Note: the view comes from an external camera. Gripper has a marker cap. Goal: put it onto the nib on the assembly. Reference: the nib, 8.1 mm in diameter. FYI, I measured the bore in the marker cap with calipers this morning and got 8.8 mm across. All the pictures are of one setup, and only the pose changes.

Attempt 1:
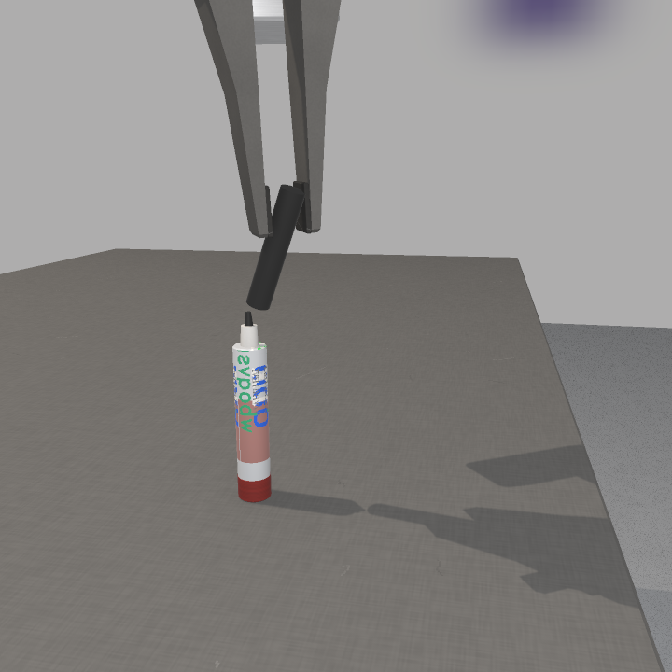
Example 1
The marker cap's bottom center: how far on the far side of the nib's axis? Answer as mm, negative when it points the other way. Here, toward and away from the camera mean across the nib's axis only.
0.8
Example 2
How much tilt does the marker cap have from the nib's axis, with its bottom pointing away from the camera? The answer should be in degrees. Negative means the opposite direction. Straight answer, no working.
14
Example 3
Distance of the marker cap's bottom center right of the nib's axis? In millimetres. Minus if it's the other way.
4.3
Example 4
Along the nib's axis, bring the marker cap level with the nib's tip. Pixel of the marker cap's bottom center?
[258, 311]
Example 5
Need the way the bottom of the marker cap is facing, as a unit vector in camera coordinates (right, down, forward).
[-0.32, 0.86, 0.40]
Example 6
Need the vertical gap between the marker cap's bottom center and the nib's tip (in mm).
3.0 mm

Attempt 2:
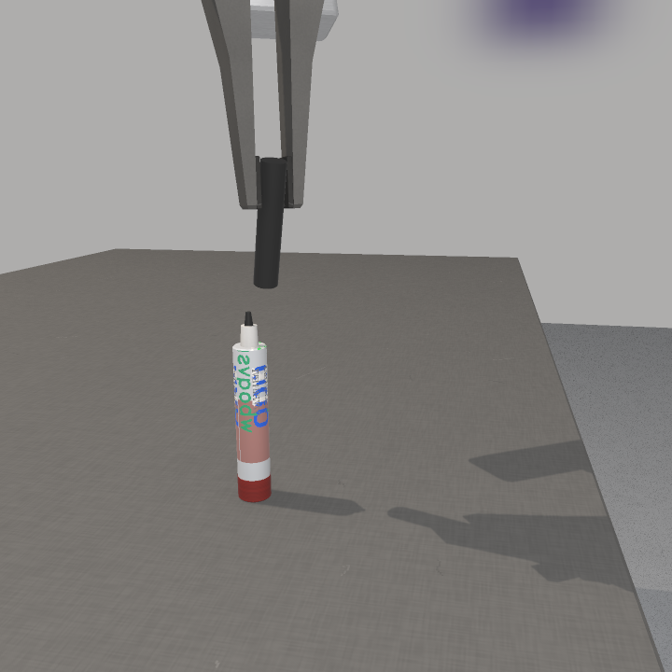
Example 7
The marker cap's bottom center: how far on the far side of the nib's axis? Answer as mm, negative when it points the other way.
-1.0
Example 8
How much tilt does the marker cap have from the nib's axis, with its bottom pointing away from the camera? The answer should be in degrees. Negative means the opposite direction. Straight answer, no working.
14
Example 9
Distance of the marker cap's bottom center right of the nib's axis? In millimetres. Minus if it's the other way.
8.0
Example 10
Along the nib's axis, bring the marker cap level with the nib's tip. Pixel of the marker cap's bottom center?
[266, 311]
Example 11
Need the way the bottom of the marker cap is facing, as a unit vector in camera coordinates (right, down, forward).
[-0.11, 0.89, 0.45]
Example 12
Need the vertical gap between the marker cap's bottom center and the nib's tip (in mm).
12.5 mm

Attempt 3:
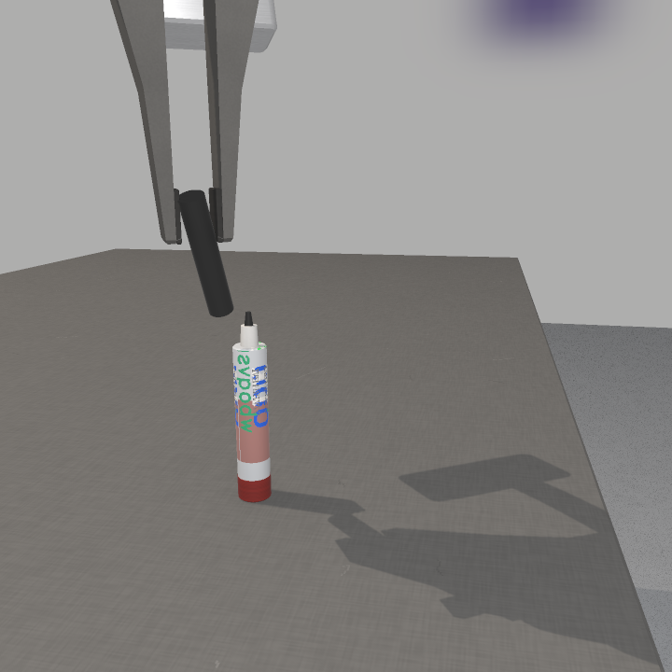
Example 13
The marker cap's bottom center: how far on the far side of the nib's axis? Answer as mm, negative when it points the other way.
-5.5
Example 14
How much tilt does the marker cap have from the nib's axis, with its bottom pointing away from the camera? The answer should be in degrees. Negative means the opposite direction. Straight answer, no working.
23
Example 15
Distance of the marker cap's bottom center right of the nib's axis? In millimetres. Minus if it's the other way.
-11.6
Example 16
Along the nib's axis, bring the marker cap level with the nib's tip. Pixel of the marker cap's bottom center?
[221, 315]
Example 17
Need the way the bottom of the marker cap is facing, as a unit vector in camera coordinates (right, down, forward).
[0.11, 0.78, 0.61]
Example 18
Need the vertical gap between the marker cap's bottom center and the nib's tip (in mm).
2.3 mm

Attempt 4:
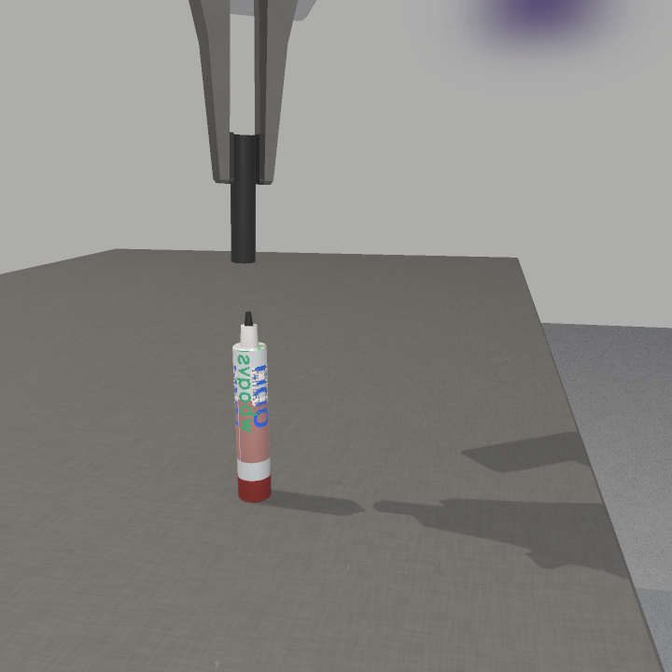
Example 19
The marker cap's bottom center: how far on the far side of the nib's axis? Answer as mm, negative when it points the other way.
7.2
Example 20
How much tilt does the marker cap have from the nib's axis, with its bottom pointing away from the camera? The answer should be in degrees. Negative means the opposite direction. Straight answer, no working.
0
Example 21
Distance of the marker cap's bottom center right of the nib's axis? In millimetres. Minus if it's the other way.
-1.4
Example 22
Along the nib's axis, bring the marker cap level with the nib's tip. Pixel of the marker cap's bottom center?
[245, 308]
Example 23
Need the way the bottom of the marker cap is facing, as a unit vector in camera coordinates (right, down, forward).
[-0.03, 0.97, 0.23]
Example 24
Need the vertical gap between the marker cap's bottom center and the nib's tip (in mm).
21.4 mm
